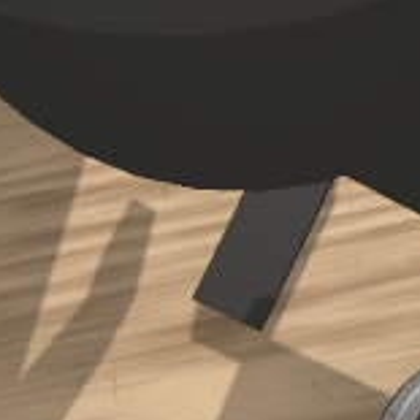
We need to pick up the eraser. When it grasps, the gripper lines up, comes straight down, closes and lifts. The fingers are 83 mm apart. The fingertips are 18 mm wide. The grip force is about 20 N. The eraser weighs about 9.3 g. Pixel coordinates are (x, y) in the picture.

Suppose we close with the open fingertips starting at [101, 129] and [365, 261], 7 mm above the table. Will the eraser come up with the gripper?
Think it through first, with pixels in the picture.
Way in: clear.
The fingers overlap it by 4 mm from their tips.
Width at the pads: 19 mm
Once gripped, the pads press on it head-on.
Weight: about 9.3 g
Center of mass: [266, 234], 5 mm horizontally from the middle of where it's gripped
The pads can hold that.
Answer: Yes.
